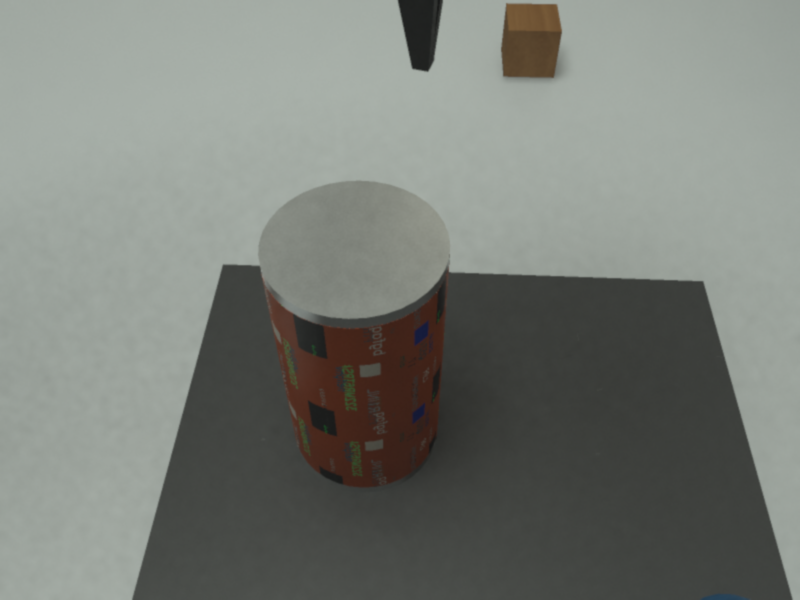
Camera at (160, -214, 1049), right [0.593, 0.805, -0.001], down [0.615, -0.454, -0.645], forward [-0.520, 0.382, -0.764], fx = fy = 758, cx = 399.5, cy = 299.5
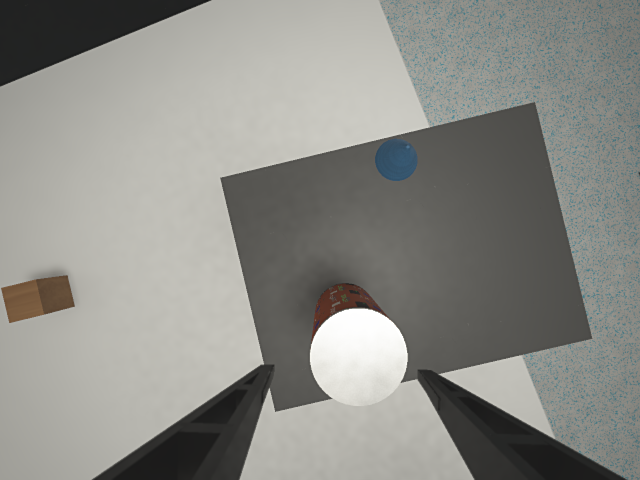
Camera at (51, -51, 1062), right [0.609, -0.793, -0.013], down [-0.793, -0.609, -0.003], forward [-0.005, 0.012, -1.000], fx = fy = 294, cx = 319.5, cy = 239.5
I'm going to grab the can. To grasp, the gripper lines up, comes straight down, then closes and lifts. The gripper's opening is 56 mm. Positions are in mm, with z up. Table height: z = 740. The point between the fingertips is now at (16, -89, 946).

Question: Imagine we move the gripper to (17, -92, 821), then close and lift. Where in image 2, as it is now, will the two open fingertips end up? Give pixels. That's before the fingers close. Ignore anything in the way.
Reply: (303, 303) and (372, 305)

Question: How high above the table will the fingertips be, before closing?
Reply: 81 mm

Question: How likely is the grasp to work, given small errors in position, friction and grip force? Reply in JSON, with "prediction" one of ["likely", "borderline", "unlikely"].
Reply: {"prediction": "unlikely"}
